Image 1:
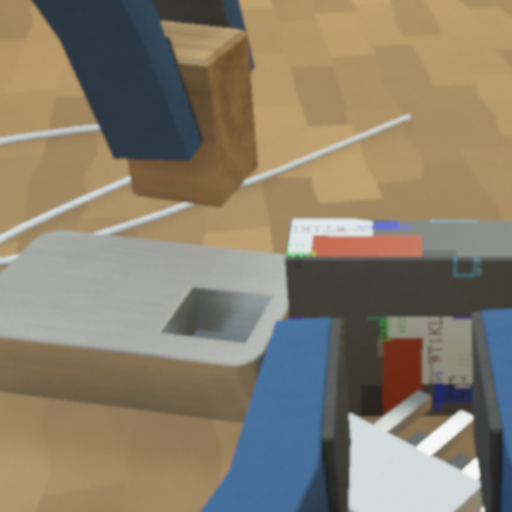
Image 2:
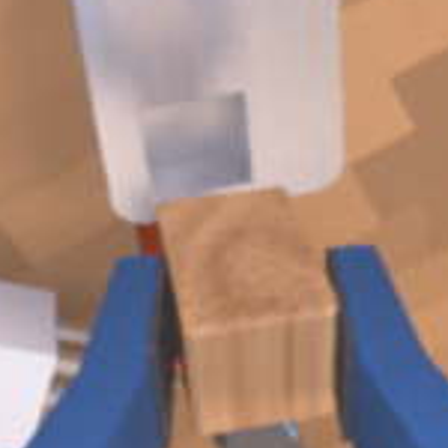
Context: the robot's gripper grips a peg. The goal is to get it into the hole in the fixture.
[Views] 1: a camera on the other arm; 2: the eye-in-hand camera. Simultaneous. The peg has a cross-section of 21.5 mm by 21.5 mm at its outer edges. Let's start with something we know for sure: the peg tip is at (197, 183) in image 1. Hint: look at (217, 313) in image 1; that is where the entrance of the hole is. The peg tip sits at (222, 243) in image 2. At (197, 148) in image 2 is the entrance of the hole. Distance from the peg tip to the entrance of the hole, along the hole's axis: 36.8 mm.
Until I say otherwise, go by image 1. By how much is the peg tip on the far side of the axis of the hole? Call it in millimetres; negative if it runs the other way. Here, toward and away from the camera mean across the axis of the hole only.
-0.8

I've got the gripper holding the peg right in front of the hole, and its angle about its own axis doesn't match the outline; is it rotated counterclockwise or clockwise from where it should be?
It's rotated 4° clockwise from where it should be.
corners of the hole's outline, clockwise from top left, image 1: (191, 286), (272, 295), (245, 342), (159, 332)
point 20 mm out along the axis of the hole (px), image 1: (209, 244)
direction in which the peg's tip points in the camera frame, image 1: [-0.04, 0.82, 0.57]
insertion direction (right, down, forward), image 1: [-0.04, 0.82, 0.57]
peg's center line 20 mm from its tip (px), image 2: (245, 315)
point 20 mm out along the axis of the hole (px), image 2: (212, 196)
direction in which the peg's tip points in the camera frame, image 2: [-0.25, -0.58, 0.77]
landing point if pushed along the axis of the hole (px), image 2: (191, 146)
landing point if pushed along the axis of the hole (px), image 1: (213, 315)
